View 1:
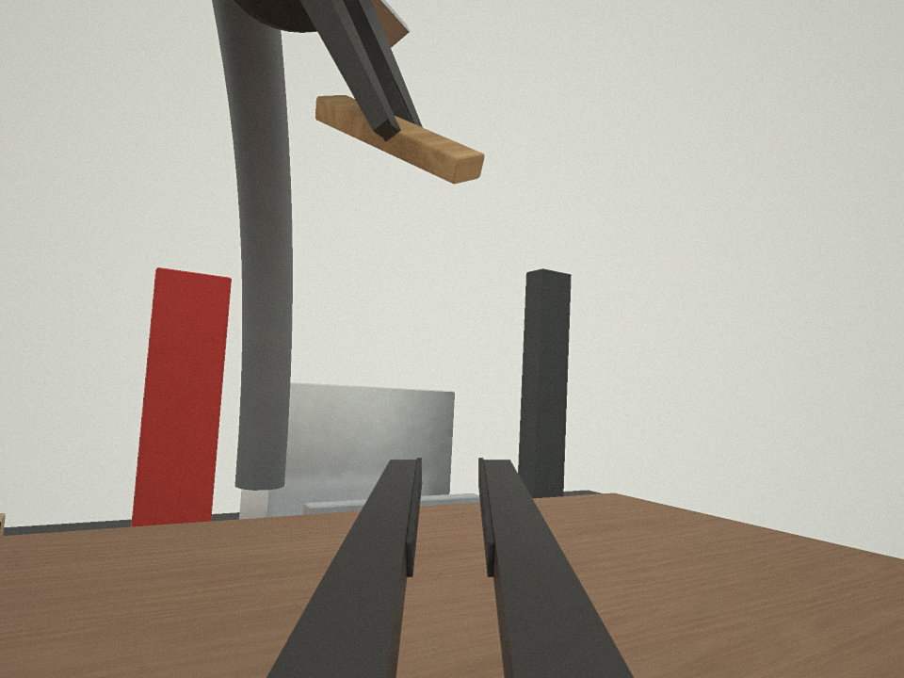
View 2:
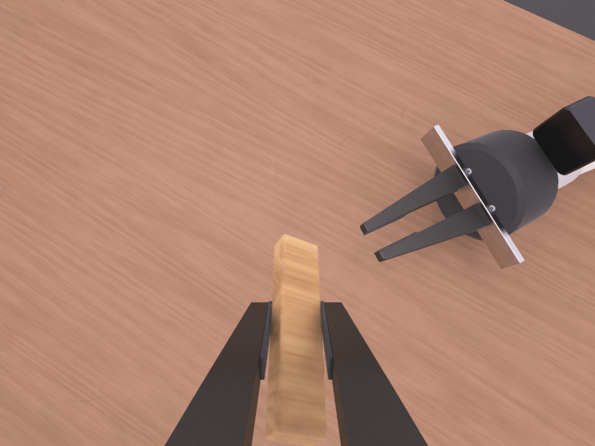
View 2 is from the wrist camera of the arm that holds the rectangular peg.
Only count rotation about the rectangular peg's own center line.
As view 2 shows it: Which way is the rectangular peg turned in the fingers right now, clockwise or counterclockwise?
clockwise
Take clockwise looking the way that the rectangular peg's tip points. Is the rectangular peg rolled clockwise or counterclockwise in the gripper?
clockwise
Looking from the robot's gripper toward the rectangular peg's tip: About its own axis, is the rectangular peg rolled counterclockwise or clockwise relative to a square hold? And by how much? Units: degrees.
clockwise, 28.8°
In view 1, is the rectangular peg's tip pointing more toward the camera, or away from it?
toward
